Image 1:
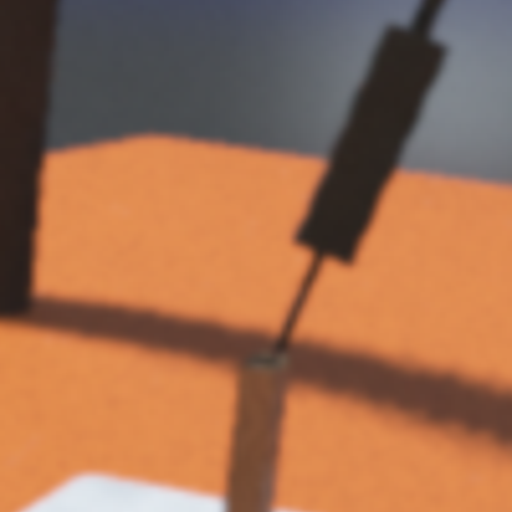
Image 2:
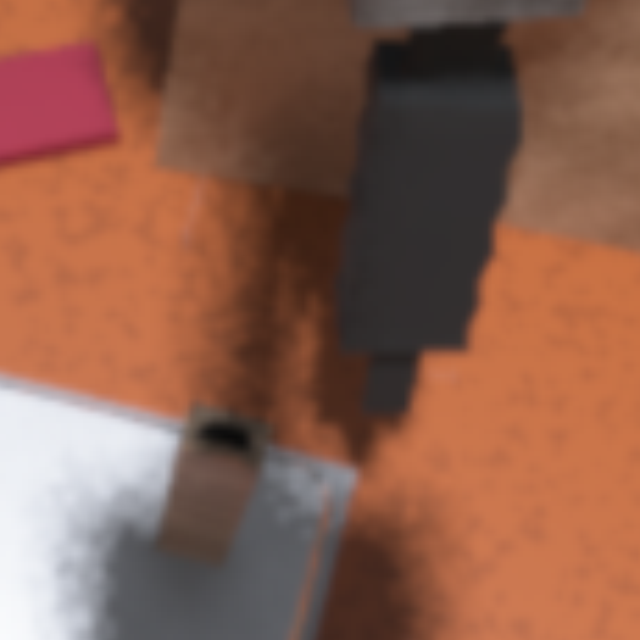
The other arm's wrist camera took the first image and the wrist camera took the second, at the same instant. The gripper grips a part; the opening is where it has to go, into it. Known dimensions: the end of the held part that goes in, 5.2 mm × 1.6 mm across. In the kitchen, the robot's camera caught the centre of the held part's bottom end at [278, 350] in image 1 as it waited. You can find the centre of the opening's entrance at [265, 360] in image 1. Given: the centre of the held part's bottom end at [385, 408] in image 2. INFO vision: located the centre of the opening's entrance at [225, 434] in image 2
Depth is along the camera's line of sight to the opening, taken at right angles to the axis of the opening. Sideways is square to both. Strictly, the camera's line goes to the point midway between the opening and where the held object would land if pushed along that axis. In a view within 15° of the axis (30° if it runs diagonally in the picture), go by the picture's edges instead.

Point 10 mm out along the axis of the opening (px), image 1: [273, 294]
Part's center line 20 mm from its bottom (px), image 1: [336, 217]
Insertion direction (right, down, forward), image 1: [-0.08, 0.95, 0.30]
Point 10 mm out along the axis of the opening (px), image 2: [236, 401]
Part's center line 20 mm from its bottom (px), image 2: [408, 281]
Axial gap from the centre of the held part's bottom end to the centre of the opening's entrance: 5 mm
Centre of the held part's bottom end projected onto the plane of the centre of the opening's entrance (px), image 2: [375, 425]
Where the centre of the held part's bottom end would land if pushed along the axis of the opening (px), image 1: [273, 387]
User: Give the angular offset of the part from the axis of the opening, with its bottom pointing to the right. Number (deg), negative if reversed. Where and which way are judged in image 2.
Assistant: 11
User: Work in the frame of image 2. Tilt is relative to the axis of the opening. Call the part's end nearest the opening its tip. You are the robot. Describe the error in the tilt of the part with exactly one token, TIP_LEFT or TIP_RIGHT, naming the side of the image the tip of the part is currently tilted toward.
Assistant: TIP_RIGHT
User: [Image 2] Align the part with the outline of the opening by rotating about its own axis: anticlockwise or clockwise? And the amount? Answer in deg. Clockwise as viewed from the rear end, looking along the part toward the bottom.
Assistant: Can't tell exactly from this view: probably between 40 deg clockwise and 11 deg clockwise. A closer look or another angle would help.
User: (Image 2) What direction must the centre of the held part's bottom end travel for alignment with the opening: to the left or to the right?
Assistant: Left
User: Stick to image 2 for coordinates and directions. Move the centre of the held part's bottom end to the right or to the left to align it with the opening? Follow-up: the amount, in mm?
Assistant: Left, 14 mm
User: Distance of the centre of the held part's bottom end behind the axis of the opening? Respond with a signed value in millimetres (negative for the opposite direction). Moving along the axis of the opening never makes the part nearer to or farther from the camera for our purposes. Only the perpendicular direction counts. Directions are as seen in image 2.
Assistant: 8
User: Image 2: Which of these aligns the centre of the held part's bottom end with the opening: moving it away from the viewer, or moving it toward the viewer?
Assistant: Toward
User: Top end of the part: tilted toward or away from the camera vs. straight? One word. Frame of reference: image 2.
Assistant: away
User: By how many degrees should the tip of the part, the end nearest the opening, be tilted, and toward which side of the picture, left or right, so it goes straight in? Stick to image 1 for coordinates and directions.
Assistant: 17° to the right
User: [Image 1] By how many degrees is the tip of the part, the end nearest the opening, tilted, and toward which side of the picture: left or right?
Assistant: 17° to the left
